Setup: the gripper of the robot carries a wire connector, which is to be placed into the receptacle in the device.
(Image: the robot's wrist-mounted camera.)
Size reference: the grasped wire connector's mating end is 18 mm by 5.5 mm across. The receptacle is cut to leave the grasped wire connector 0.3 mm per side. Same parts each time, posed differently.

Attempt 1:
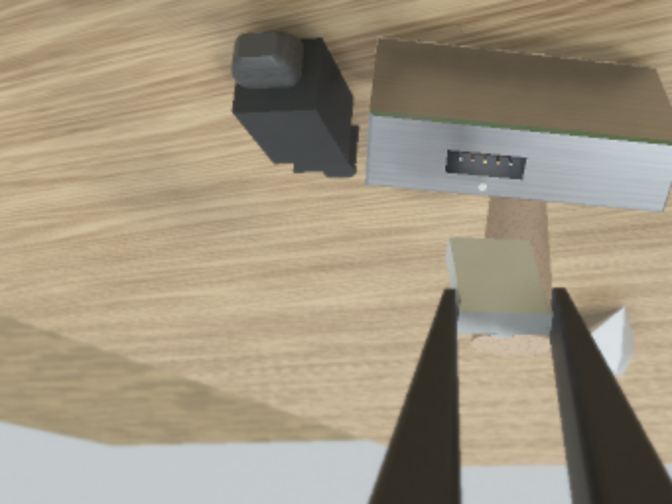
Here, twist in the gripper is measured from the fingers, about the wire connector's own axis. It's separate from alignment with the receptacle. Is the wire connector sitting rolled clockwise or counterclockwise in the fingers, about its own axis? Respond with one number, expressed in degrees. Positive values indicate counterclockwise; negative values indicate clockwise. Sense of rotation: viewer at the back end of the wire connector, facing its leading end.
-8
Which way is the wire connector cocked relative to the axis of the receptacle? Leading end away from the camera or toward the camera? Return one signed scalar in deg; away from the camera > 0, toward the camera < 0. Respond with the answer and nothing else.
-3
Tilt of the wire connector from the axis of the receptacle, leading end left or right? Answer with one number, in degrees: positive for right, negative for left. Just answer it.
-6
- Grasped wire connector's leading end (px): (487, 247)

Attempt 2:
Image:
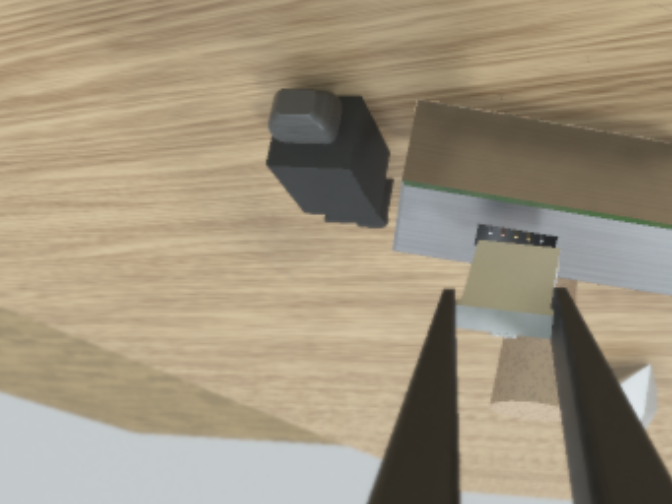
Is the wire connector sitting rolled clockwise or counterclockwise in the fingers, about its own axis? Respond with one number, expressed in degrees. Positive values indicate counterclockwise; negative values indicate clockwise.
0
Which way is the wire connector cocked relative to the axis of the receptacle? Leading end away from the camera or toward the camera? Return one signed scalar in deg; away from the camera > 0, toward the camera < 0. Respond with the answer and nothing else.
2
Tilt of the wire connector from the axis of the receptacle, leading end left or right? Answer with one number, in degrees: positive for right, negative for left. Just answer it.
7
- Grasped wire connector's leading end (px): (518, 253)

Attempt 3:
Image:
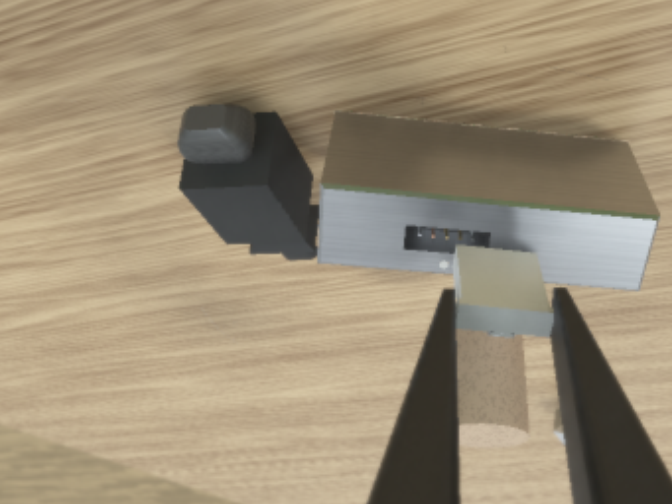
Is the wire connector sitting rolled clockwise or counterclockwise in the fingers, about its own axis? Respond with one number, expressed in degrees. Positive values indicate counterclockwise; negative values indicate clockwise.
-9
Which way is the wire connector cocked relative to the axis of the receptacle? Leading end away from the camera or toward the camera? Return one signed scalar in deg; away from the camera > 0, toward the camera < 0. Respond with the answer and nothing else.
1
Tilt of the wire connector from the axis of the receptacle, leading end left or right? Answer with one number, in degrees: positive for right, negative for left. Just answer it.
-2
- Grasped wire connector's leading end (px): (494, 258)

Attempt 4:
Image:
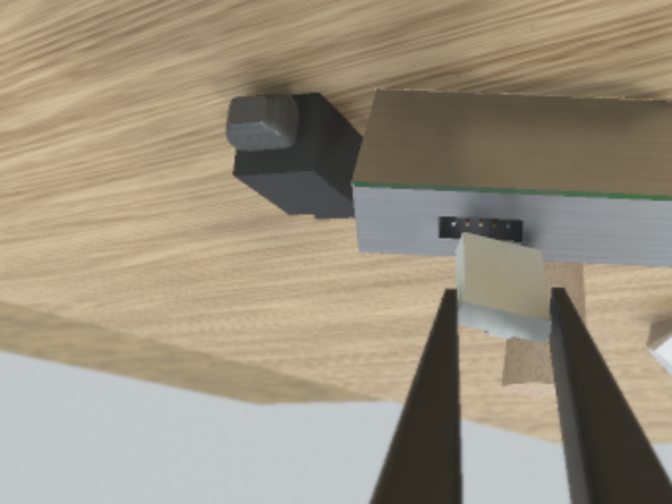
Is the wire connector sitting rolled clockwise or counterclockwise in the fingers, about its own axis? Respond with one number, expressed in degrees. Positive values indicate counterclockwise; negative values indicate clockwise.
-17
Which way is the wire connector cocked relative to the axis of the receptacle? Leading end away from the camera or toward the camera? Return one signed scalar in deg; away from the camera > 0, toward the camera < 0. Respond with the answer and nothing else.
3
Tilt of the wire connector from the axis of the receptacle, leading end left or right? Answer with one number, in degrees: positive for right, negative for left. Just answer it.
-5
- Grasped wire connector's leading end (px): (498, 250)

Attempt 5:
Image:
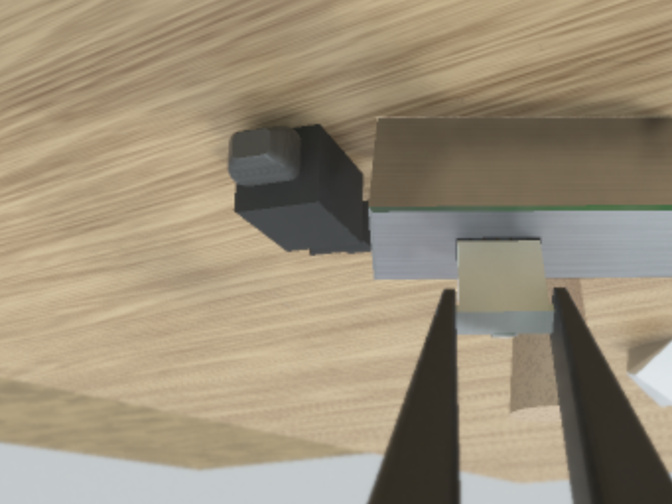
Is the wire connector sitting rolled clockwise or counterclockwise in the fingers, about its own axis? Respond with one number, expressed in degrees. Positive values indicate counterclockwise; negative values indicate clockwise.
0
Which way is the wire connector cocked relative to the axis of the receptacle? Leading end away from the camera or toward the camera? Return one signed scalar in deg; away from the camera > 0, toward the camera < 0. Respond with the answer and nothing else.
0
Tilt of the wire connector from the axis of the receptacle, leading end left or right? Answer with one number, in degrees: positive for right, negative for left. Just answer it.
0
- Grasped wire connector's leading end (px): (498, 250)

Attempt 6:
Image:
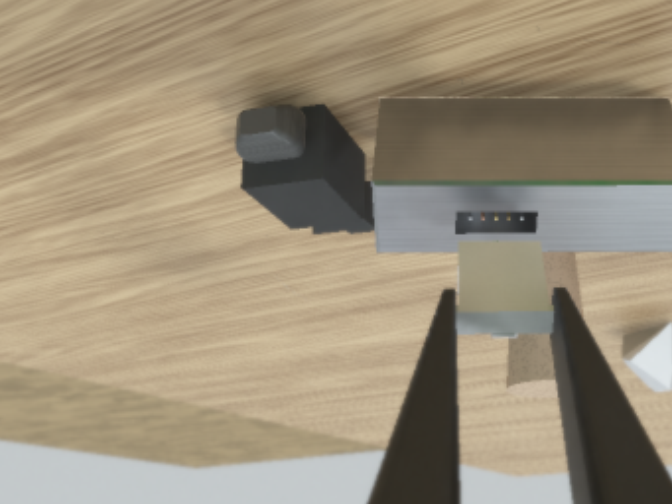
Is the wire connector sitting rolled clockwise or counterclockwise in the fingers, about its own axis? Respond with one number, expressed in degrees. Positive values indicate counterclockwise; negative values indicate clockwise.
0
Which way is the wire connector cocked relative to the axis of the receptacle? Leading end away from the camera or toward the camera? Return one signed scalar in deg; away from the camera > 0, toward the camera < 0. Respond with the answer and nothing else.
0
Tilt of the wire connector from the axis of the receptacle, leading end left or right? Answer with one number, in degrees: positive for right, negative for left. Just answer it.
0
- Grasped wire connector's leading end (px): (498, 250)

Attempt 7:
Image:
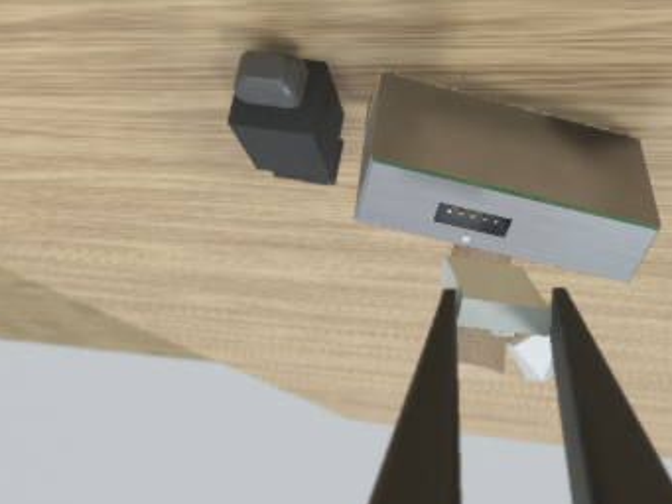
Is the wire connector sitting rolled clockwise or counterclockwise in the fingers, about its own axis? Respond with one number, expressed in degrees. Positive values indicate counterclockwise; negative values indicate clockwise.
-13
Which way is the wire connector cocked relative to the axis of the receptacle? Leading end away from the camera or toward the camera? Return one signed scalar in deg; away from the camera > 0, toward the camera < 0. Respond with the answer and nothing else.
19
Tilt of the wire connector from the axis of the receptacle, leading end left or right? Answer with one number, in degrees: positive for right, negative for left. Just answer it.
-12
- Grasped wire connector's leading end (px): (480, 271)

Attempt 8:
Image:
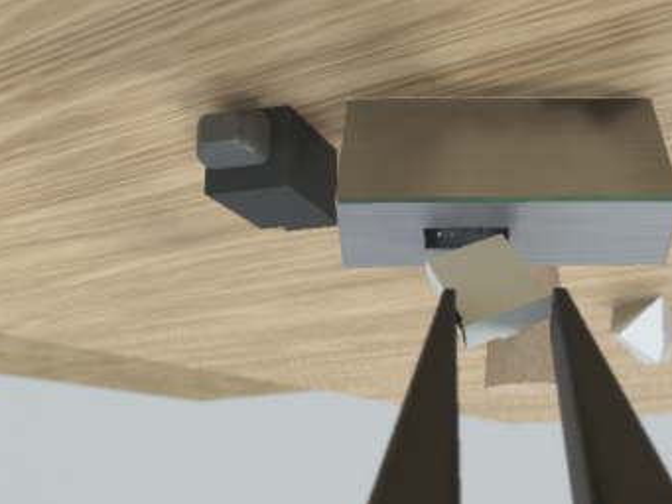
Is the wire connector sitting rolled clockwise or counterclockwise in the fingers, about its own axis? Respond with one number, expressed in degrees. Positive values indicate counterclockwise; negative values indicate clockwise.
7
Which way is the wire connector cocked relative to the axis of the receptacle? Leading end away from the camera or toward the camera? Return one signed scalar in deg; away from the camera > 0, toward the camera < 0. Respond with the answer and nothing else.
5
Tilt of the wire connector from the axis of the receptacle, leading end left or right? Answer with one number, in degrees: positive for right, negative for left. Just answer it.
-21
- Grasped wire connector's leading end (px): (464, 255)
